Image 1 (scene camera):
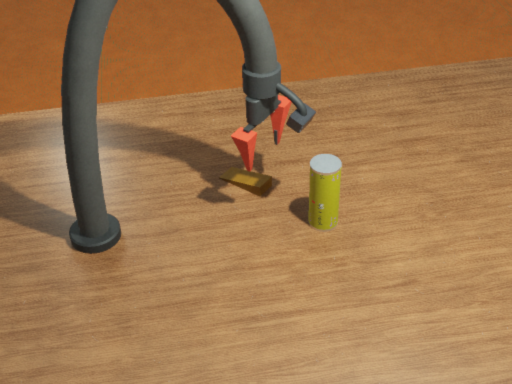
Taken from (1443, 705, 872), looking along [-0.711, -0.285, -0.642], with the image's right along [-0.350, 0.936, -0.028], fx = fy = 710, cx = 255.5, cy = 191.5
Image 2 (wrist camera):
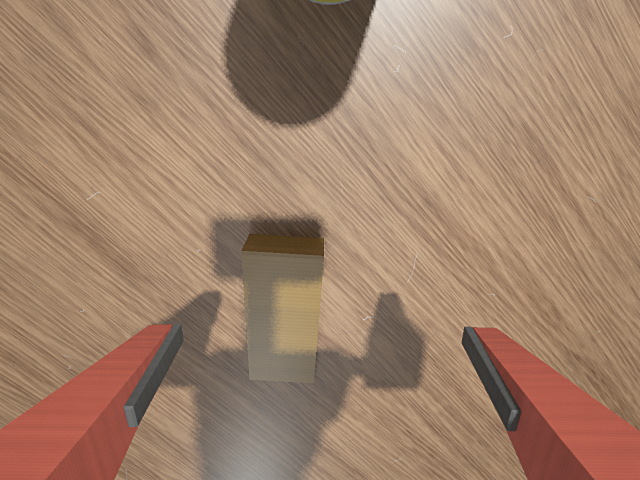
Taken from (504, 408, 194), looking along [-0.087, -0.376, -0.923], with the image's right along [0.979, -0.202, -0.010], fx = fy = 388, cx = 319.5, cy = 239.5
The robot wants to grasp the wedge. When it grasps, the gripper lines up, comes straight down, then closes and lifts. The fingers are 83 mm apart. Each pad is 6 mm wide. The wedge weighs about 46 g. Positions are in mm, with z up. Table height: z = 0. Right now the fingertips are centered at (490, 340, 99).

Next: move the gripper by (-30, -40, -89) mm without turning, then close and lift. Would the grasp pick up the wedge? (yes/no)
yes
